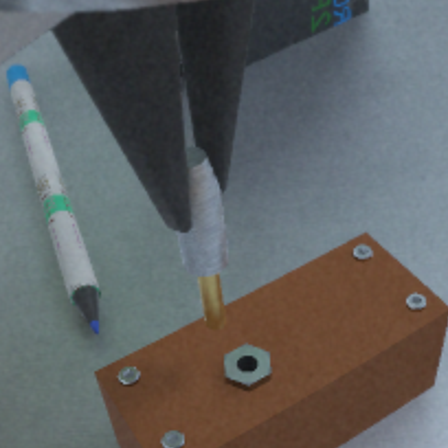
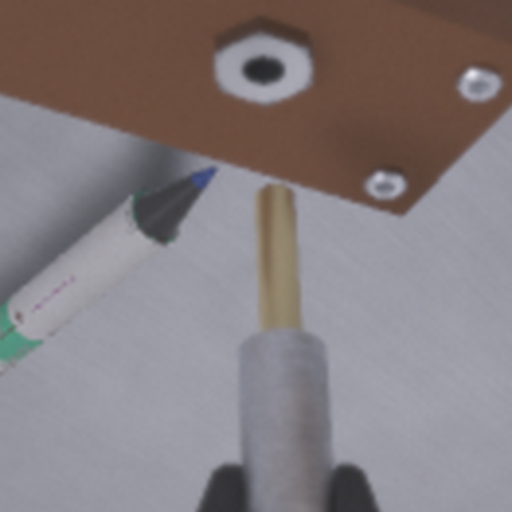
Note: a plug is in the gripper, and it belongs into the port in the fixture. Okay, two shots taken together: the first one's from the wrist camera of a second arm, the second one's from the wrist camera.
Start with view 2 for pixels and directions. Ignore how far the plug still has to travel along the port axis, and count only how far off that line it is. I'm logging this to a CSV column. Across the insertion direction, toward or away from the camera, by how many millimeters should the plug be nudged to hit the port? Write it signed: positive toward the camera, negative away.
5.7
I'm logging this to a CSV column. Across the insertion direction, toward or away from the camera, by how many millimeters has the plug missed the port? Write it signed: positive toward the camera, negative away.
-5.7
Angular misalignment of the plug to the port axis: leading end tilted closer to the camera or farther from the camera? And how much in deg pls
0°
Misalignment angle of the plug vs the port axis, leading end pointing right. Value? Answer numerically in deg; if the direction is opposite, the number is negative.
-2
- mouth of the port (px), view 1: (247, 364)
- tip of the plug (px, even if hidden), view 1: (216, 323)
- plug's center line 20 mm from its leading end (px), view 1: (204, 251)
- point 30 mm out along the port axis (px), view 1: (238, 257)
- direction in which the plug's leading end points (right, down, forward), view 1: [0.13, 0.70, 0.70]
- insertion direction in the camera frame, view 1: [0.11, 0.72, 0.69]
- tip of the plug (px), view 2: (274, 191)
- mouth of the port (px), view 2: (263, 70)
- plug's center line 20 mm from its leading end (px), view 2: (282, 371)
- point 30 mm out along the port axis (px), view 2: (263, 334)
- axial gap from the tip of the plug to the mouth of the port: 10.4 mm
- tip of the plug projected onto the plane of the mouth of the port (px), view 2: (273, 108)
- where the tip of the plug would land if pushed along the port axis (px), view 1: (220, 356)
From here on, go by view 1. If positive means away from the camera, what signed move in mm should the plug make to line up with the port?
-2.5 mm
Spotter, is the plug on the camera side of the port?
No
